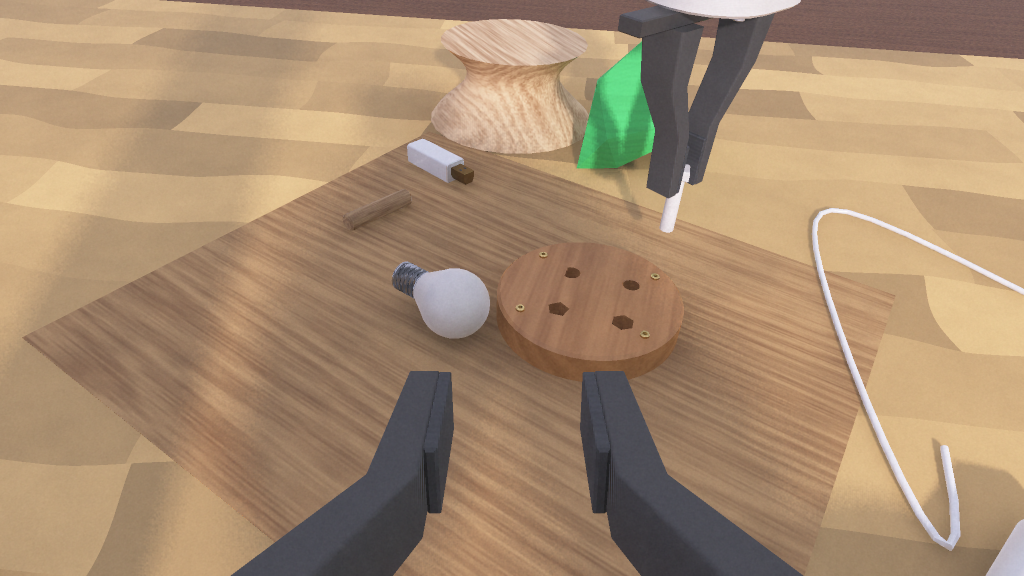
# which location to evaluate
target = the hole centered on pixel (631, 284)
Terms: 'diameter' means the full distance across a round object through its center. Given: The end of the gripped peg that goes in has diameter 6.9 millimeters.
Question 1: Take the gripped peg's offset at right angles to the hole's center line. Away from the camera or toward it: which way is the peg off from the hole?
away
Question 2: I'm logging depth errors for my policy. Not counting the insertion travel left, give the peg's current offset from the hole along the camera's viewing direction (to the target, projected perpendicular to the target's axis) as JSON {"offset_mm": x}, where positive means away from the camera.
{"offset_mm": 40.7}
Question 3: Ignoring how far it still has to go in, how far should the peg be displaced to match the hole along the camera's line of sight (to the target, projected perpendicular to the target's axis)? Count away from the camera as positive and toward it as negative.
-40.7 mm
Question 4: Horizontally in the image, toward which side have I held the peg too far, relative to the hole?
The right.
